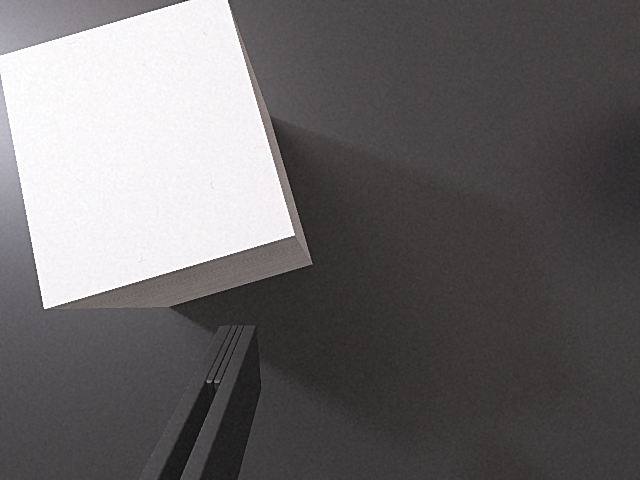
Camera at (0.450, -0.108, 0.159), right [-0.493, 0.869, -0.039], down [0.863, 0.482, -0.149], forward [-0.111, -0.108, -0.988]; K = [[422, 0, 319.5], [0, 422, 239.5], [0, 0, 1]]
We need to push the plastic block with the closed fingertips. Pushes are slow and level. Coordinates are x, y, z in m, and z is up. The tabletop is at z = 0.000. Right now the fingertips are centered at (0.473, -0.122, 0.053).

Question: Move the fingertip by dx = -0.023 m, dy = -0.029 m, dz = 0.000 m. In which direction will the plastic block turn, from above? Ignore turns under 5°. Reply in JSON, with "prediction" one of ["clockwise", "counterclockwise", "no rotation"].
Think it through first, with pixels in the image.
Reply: The push goes from (241, 357) to (189, 220).
In the image, it goes mostly up.
The center of mass is at (190, 183). Projected to the push's height, it's at (165, 163).
The push's line passes through the center of mass.
Pushing up, through the center of mass, slides it with almost no turn.
Answer: {"prediction": "no rotation"}
